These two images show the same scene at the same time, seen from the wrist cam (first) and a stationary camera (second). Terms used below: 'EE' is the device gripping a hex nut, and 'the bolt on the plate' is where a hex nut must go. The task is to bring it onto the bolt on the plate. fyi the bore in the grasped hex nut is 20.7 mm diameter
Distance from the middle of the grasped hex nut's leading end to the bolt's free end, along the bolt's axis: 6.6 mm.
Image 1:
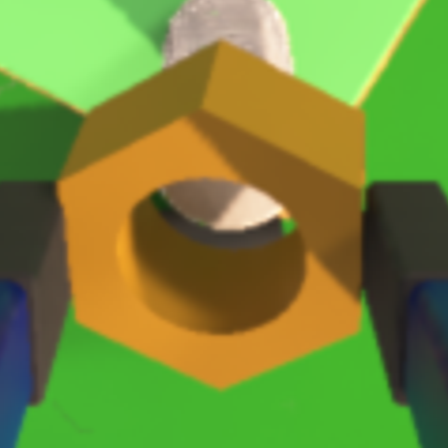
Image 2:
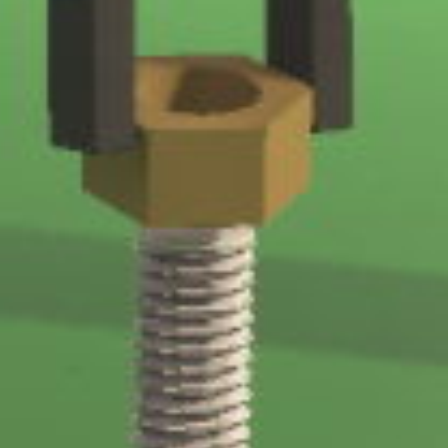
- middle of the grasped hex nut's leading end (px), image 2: [195, 188]
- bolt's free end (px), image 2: [195, 228]
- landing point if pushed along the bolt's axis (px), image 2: [194, 228]
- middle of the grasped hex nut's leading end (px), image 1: [229, 177]
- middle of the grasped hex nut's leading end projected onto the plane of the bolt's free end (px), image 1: [228, 158]
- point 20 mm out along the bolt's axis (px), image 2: [198, 107]
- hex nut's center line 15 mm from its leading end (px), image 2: [197, 102]
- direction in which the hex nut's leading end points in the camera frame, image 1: [0.12, -0.48, 0.87]
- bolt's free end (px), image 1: [228, 159]
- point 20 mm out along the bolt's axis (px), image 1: [229, 225]

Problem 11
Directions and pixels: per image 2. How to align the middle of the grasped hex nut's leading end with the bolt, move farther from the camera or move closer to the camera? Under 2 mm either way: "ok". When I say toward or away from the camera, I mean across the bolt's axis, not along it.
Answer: ok

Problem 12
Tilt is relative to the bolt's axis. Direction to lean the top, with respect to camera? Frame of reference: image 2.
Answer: Away from the camera.

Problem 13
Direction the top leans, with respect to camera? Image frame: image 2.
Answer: Toward the camera.

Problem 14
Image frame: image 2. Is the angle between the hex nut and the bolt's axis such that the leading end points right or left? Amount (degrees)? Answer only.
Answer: 0 degrees

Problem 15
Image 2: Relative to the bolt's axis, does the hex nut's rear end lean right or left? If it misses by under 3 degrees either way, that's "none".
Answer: none
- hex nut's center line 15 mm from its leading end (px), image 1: [213, 249]

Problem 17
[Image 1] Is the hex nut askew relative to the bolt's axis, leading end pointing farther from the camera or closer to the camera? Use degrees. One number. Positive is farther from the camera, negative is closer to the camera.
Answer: -9

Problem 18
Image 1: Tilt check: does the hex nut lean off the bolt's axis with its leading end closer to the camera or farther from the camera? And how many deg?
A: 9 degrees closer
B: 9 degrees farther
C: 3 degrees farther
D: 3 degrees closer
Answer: A

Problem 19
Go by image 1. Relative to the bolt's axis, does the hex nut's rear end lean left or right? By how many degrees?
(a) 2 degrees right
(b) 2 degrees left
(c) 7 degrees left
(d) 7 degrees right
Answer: c

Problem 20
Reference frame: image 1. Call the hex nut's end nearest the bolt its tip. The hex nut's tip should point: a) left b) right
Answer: a
